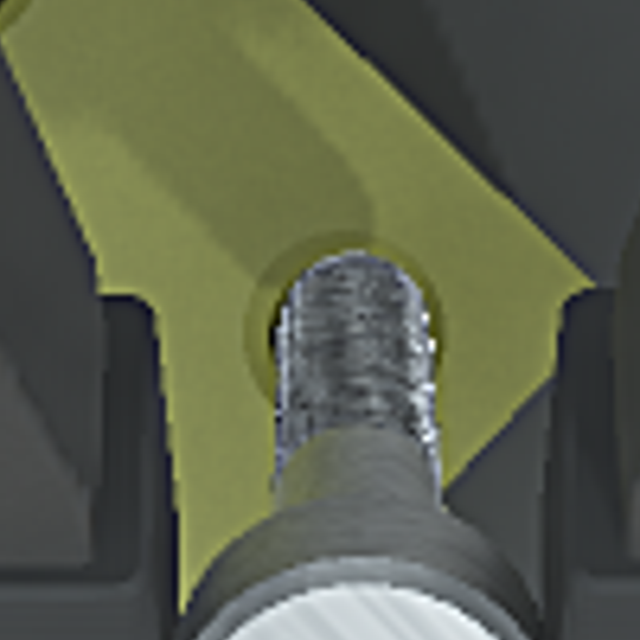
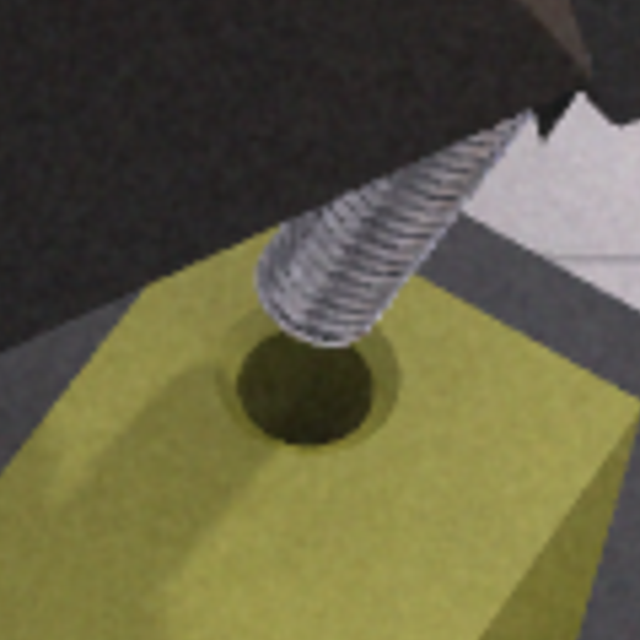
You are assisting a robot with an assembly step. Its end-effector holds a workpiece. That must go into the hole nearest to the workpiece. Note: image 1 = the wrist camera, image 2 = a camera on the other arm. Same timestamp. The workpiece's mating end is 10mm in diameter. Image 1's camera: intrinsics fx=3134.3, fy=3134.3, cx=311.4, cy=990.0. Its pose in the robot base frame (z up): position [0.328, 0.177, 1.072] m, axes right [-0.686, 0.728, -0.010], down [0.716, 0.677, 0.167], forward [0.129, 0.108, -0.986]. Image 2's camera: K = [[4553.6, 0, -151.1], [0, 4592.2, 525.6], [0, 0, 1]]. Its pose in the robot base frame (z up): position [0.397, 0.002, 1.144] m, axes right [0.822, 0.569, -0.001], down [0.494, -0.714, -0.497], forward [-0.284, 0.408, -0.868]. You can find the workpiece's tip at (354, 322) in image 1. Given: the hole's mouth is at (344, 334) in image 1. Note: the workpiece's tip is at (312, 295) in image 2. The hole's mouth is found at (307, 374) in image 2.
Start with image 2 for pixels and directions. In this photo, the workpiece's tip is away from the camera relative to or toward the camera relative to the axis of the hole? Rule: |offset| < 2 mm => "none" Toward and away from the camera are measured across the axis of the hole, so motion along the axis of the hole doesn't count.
none
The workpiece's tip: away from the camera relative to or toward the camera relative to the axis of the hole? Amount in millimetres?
Away, 0.5 mm
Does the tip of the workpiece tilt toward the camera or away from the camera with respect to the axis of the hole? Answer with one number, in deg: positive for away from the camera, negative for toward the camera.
-7
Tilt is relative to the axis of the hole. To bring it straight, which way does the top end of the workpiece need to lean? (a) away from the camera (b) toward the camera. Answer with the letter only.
b
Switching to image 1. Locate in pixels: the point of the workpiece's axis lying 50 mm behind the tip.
(359, 614)
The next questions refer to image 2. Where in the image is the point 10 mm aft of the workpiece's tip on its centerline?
(369, 218)
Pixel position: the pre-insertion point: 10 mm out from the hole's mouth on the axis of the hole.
(319, 303)
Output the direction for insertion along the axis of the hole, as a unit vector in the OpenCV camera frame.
[0.00, 0.50, 0.87]
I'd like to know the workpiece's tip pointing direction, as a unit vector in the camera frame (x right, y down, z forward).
[-0.33, 0.51, 0.79]
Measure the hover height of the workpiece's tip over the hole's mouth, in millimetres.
10.1 mm
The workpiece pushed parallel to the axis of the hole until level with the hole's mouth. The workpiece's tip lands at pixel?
(300, 367)
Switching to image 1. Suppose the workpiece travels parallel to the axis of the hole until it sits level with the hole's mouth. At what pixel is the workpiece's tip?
(354, 328)
